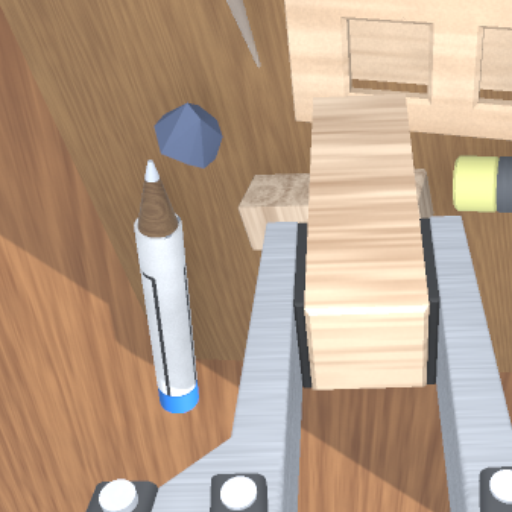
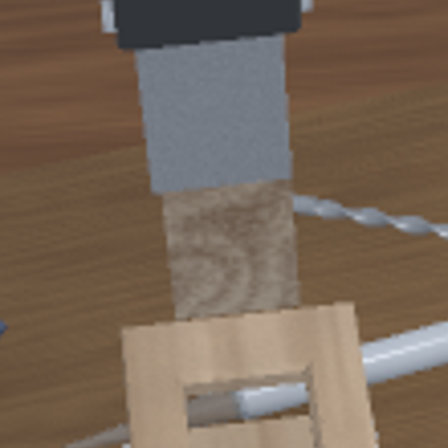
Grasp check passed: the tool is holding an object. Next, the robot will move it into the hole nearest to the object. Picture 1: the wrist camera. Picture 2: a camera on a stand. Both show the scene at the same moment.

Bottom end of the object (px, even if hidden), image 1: (360, 132)
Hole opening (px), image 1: (387, 62)
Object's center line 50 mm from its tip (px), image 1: (366, 291)
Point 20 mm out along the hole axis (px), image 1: (370, 105)
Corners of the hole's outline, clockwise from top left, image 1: (345, 21), (428, 27), (426, 101), (348, 95)
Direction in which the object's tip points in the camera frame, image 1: [0.00, -0.66, 0.75]
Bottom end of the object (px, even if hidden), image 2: (232, 266)
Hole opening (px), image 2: (248, 412)
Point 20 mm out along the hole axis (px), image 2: (239, 318)
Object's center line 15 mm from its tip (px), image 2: (226, 207)
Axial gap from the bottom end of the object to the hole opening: 30.8 mm
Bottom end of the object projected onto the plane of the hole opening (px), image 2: (247, 413)
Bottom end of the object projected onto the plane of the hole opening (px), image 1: (387, 63)
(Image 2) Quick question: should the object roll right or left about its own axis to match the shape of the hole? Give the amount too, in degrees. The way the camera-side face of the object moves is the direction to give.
0 deg
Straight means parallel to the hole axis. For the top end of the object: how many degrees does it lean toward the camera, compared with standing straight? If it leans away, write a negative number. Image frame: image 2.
+13°
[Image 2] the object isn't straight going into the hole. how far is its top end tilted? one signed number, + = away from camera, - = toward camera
-13°
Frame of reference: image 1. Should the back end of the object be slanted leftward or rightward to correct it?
It should be slanted leftward.
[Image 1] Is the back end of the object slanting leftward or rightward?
It slants rightward.
